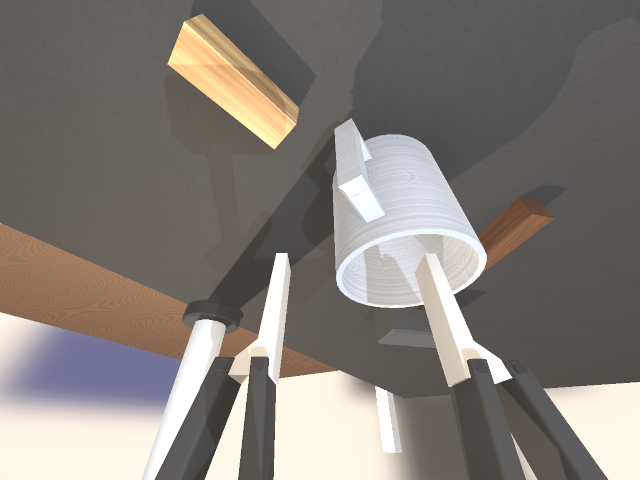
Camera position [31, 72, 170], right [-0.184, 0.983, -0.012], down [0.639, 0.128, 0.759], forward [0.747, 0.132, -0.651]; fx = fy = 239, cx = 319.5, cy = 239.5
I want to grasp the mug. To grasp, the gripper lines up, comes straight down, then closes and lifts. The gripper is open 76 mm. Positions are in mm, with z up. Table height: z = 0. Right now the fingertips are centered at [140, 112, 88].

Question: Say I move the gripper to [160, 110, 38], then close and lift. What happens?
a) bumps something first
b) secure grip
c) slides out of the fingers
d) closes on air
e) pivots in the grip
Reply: b

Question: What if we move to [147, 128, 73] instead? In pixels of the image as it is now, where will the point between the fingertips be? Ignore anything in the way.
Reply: [373, 252]

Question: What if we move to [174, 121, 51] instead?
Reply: [348, 249]

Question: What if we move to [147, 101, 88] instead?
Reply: [332, 267]

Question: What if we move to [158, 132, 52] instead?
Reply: [368, 239]

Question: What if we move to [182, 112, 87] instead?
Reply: [337, 295]

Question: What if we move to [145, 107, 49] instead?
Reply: [340, 220]

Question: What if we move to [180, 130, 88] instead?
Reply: [361, 297]

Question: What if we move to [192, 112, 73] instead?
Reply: [333, 284]
